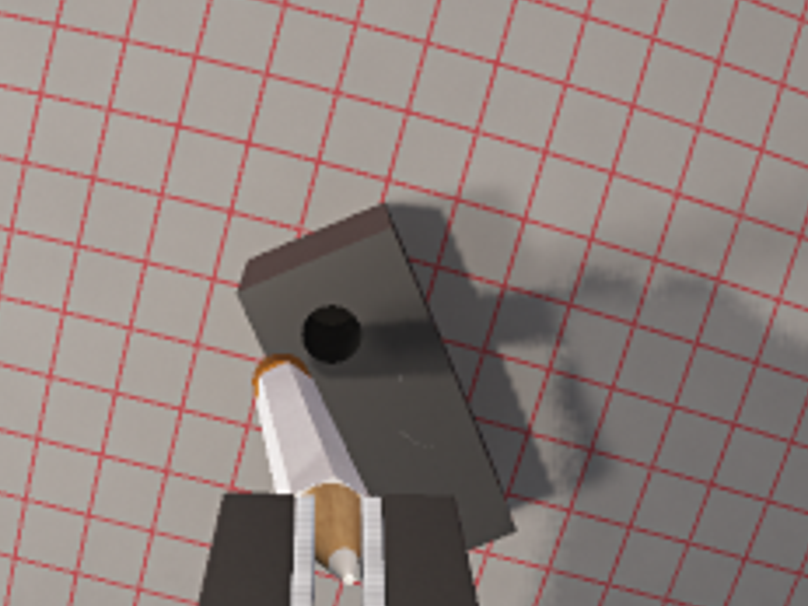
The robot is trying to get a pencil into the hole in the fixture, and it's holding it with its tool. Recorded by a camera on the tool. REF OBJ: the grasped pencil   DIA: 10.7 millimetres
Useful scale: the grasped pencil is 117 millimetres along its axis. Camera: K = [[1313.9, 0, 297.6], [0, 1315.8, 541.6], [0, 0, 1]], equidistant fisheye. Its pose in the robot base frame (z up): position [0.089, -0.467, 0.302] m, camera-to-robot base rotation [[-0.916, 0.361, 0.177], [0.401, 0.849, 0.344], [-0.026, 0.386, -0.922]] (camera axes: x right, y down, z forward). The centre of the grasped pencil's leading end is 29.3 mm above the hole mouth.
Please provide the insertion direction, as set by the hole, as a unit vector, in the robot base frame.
[0.00, 0.00, -1.00]
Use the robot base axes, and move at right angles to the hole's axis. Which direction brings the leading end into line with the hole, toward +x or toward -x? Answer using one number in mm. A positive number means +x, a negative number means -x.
-9.2
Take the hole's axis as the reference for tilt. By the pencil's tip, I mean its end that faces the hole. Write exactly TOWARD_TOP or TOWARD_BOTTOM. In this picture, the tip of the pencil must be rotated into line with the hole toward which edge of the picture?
TOWARD_TOP
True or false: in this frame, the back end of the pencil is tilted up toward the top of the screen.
True
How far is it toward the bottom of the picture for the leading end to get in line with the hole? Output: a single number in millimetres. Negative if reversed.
-1.7
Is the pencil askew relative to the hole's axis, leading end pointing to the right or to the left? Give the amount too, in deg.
6° left
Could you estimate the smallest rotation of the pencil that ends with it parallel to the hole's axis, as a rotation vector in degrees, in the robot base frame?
[-3, 7, 0]
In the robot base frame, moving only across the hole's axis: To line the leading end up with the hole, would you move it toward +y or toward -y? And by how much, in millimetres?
2.2 mm +y
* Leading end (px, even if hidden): [281, 380]
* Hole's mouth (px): [331, 334]
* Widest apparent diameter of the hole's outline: 60 px
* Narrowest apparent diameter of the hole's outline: 58 px
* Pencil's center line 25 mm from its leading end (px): [289, 405]
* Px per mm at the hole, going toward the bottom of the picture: 4.7
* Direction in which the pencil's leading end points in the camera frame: [-0.07, -0.29, 0.96]
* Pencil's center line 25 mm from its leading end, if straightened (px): [275, 421]
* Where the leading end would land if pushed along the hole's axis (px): [286, 342]
